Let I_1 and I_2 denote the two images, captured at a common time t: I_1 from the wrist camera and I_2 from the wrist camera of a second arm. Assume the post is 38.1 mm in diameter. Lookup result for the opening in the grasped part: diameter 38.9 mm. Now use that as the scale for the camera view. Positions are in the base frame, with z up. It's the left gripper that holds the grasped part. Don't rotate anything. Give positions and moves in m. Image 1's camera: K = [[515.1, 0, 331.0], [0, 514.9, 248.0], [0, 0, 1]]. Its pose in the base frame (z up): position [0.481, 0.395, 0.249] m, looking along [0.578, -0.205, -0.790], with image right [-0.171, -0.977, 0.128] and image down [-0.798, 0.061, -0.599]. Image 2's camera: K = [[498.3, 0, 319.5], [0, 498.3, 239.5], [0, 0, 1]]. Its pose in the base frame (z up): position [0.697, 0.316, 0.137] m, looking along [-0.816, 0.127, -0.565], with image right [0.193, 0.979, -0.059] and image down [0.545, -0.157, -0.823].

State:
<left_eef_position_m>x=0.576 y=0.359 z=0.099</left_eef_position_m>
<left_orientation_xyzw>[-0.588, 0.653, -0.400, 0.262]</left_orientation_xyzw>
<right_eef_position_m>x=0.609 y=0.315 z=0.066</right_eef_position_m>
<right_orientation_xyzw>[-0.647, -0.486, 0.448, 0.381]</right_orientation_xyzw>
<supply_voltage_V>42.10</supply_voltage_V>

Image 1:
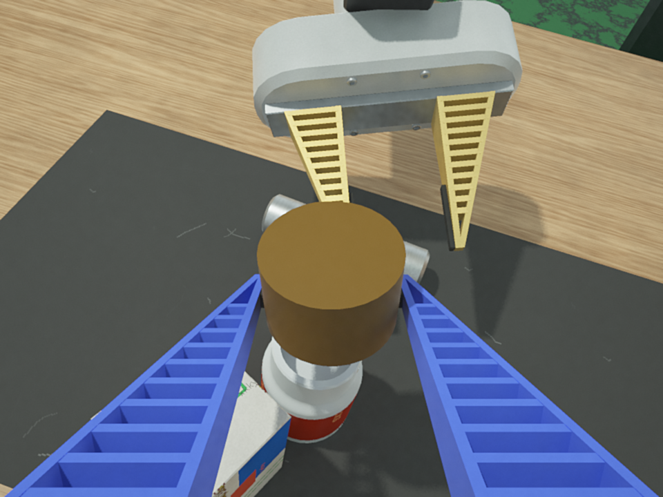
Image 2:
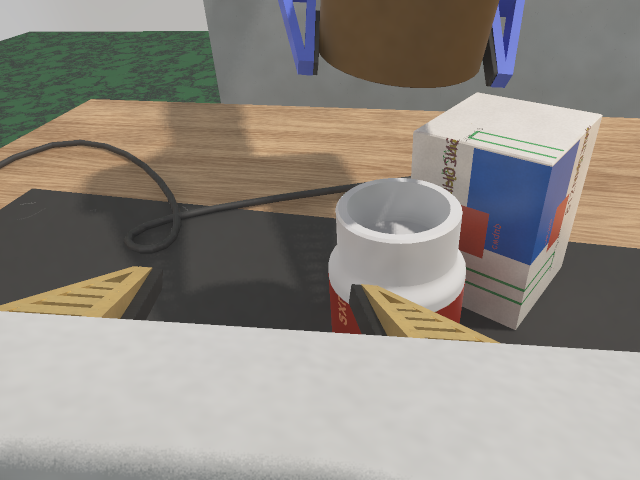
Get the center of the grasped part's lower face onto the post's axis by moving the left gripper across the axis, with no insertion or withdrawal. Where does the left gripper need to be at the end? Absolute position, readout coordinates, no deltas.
x=0.584 y=0.358 z=0.099
